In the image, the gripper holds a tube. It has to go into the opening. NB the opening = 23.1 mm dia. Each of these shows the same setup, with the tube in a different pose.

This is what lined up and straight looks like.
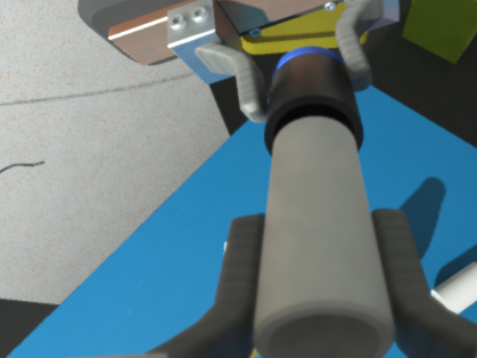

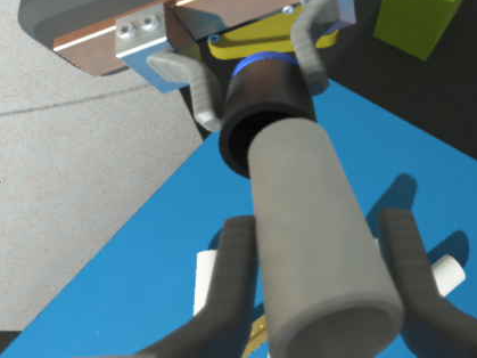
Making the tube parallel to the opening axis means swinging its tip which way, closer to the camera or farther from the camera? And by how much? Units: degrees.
0°
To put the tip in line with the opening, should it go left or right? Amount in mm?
left, 5.4 mm
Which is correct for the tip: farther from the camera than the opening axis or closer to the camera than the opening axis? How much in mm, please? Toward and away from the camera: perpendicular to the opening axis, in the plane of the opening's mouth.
closer, 0.4 mm
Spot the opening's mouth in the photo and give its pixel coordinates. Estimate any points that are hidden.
(270, 144)

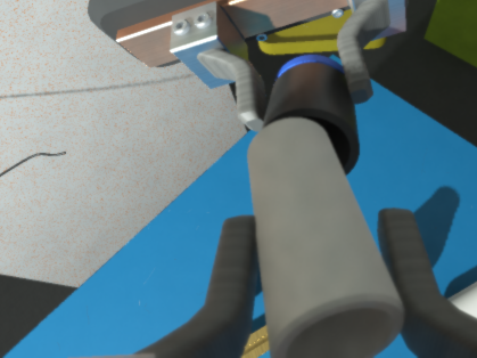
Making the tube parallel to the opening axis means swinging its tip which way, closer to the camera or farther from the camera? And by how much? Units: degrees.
closer, 2°
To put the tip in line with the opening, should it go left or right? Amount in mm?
right, 5.1 mm
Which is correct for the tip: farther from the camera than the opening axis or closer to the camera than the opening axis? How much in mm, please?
closer, 1.4 mm
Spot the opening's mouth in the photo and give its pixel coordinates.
(308, 150)

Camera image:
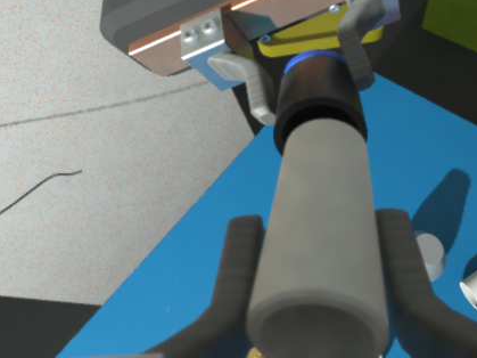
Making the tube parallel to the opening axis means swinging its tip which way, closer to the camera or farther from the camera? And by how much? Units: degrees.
closer, 4°
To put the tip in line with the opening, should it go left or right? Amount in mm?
left, 1.4 mm
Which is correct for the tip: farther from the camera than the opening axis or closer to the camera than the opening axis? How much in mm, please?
closer, 2.1 mm
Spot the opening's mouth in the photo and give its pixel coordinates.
(320, 137)
